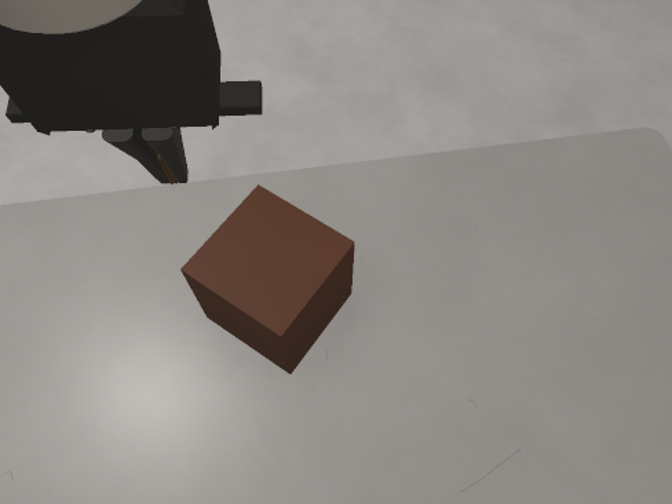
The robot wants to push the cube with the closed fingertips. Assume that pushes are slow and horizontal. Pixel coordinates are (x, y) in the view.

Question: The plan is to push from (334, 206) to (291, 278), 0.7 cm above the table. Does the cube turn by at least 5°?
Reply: No.
